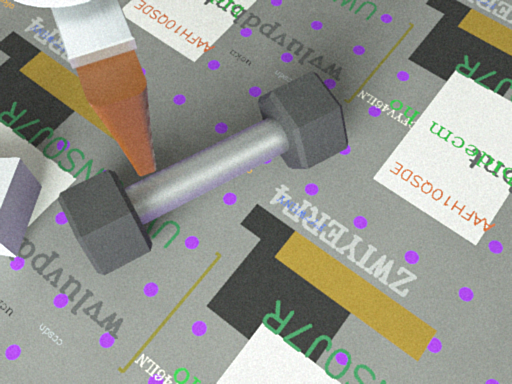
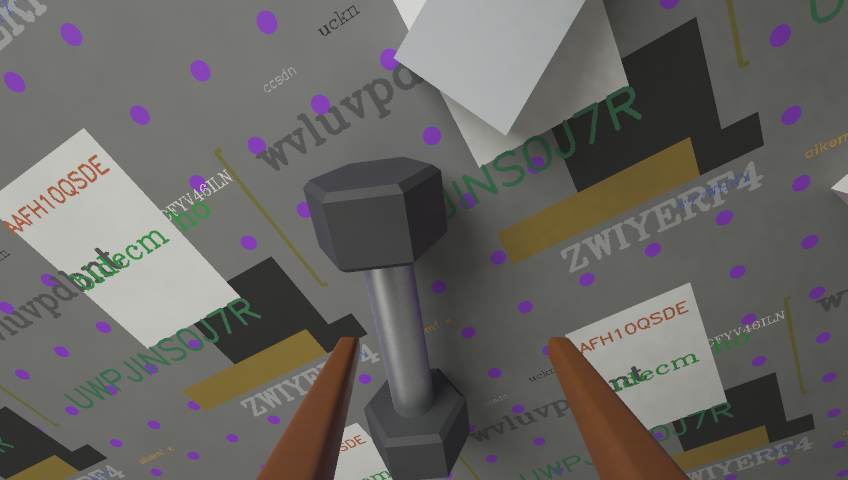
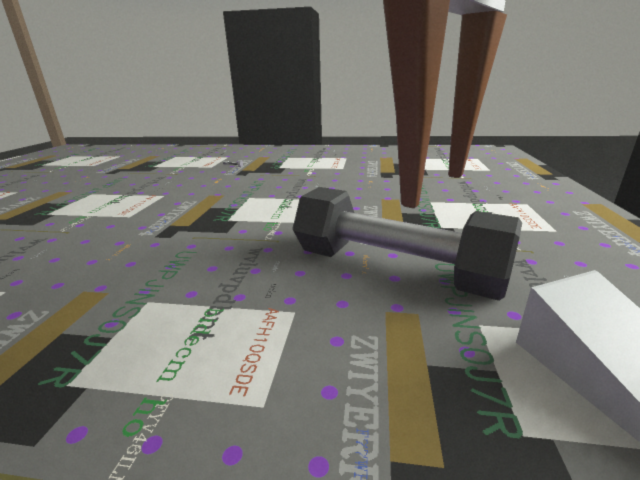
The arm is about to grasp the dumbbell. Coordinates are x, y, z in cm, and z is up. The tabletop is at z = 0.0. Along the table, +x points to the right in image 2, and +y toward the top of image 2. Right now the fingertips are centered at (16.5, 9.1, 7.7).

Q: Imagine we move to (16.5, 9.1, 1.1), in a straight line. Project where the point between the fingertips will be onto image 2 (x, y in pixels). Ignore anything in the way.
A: (444, 258)

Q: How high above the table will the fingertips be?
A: 1.1 cm

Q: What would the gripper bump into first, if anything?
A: The dumbbell

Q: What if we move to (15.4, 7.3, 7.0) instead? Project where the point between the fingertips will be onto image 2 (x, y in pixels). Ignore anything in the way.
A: (422, 368)

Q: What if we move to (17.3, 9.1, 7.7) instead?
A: (476, 344)
